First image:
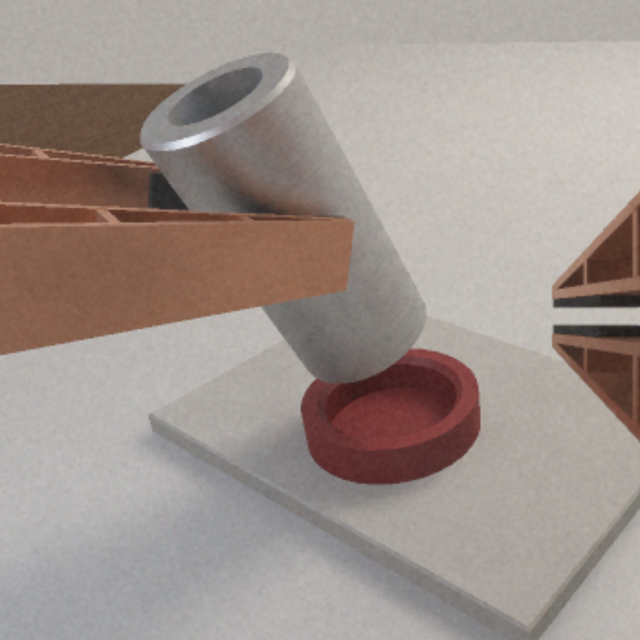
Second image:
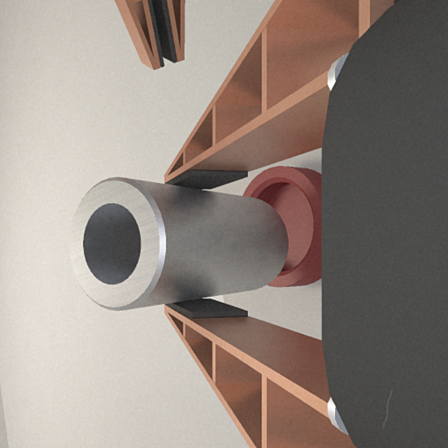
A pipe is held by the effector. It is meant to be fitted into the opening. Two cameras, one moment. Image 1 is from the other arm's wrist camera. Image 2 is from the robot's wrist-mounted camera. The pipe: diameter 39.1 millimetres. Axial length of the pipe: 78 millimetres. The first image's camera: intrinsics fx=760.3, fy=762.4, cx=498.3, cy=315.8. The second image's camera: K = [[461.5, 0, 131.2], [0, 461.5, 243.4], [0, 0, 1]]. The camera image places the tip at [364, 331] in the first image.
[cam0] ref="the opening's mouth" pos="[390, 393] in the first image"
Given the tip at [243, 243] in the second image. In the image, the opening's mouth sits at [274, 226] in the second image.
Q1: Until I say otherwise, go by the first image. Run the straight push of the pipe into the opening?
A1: Not yet. Swing the pipe's back end 19° right and 10° away from the camera, pivoting on its tip. Shift the pipe 0.51 cm right and 0.57 cm towards the camera. Then guide it straight in.
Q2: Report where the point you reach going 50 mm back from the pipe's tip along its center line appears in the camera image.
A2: [278, 195]
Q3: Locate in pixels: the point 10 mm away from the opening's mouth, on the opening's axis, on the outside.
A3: [386, 365]
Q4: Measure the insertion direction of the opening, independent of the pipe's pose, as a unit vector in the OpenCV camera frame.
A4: [0.04, 0.88, 0.48]
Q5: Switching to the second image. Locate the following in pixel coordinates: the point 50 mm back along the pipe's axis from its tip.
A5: [170, 243]
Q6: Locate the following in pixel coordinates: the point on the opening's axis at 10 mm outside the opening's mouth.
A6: [256, 226]
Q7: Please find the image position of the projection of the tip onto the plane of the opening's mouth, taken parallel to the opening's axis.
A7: [277, 243]
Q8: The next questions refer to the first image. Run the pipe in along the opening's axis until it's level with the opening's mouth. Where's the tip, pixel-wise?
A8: [372, 386]
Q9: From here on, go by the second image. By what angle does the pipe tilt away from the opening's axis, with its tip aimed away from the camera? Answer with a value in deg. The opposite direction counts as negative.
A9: +21
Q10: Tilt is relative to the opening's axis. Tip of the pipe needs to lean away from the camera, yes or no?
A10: No
